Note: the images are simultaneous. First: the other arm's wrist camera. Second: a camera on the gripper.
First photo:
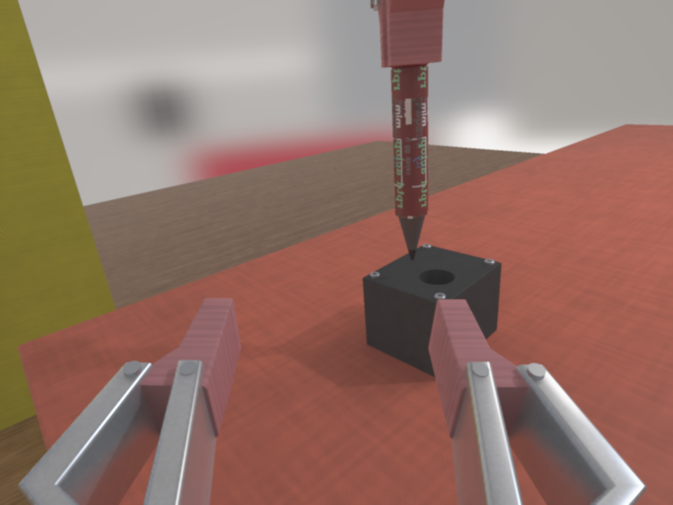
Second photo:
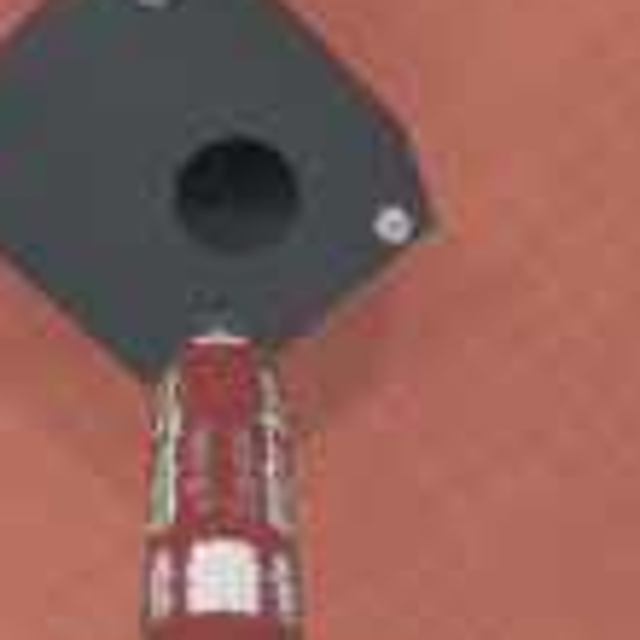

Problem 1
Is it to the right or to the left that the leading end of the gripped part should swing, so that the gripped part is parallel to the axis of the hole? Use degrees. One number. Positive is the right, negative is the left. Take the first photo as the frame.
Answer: 0

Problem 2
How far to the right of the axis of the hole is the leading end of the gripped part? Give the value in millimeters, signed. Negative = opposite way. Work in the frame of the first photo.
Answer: -14

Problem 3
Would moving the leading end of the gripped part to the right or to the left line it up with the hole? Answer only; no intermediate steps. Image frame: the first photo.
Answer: Right

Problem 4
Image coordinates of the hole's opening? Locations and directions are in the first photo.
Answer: (436, 276)

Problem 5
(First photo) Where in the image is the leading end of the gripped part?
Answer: (412, 259)

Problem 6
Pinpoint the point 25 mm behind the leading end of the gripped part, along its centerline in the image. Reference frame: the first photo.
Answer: (411, 220)

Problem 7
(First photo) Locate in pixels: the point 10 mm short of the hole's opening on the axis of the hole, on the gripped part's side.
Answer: (436, 261)

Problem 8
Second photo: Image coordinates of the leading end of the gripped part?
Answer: (218, 304)

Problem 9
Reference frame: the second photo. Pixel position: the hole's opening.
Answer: (237, 197)

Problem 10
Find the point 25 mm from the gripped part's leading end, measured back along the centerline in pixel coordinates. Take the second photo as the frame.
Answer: (219, 378)

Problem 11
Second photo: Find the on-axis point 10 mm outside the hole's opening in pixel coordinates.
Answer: (238, 221)

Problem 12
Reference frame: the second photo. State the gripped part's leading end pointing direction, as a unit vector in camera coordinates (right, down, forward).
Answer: [-0.01, -0.57, 0.82]

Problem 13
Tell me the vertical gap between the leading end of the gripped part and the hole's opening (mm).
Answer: 11

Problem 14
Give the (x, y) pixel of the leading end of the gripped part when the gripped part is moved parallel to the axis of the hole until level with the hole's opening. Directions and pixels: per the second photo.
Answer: (218, 274)

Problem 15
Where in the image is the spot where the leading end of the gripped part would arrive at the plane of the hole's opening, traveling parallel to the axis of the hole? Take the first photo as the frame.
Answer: (412, 276)
